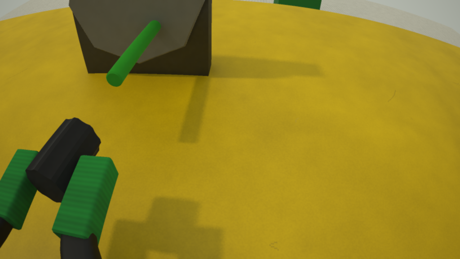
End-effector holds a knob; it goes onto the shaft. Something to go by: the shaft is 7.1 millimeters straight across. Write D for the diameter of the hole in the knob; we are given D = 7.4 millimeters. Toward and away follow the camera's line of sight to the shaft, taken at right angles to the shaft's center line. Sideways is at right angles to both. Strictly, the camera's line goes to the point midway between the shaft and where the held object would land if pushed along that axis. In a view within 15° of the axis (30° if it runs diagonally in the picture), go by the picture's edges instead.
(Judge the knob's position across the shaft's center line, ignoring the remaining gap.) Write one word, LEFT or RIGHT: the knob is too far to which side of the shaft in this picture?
RIGHT
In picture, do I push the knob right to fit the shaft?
No
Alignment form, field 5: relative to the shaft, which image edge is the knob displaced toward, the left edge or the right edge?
Right edge
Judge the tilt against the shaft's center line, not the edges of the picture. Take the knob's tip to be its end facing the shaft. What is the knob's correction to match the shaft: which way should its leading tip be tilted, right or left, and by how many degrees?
Left, 5.6 degrees
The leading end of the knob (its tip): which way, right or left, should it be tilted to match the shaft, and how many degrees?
Left, 5.6°
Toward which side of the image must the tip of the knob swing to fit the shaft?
Left
